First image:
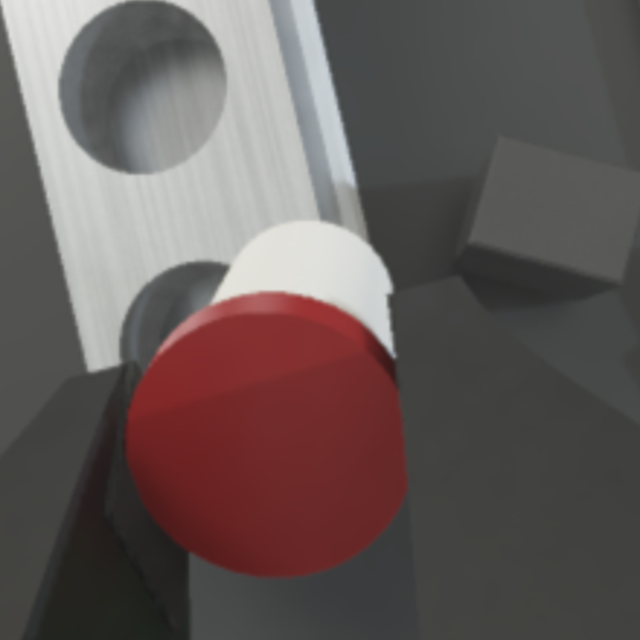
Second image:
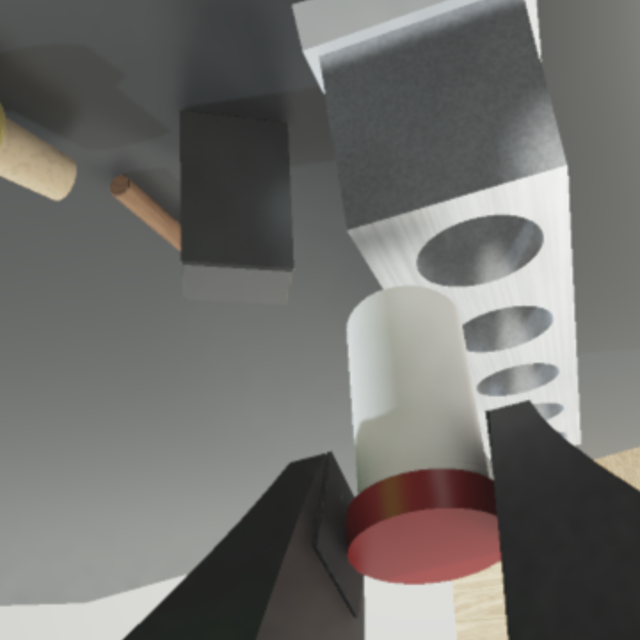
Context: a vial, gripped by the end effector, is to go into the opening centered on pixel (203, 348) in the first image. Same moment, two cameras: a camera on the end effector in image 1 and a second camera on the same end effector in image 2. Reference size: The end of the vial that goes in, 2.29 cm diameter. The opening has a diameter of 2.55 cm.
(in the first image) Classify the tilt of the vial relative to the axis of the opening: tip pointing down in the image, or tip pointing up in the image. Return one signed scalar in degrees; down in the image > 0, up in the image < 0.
-18

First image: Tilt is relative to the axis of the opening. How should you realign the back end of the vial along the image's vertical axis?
Tilt it up

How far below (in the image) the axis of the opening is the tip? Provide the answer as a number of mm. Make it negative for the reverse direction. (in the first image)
-6

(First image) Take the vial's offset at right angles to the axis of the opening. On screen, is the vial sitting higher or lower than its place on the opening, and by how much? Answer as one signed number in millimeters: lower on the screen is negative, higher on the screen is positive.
+6 mm

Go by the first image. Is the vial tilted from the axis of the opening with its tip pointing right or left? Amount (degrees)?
3 degrees left

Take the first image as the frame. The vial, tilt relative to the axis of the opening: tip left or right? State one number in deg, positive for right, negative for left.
-3
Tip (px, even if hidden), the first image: (308,302)
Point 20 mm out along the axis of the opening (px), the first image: (167,347)
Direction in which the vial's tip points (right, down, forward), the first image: [0.10, -0.36, 0.93]
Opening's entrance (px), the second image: (479,253)
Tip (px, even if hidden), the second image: (403,325)
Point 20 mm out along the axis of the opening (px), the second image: (499,346)
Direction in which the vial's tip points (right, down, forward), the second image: [-0.10, -0.84, 0.53]
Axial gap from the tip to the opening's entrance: 10 mm
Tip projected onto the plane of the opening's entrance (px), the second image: (396,282)
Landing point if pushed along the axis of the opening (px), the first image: (318,305)

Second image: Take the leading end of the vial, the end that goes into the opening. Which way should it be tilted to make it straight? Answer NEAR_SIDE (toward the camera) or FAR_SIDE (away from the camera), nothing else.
NEAR_SIDE

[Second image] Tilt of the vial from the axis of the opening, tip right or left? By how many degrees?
1 degree right
